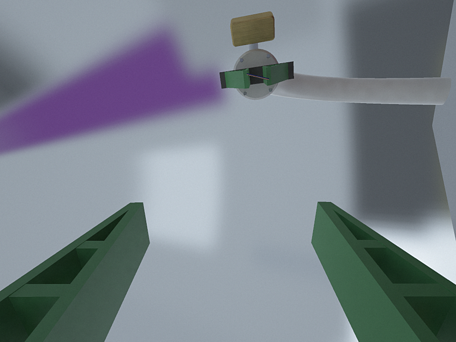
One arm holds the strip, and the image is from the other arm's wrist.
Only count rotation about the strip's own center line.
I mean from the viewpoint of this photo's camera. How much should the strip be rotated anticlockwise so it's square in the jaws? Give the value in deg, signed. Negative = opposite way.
20

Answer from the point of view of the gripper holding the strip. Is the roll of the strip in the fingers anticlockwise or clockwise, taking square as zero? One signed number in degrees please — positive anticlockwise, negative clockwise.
20

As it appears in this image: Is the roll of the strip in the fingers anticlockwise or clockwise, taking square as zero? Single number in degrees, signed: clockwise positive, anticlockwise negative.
20
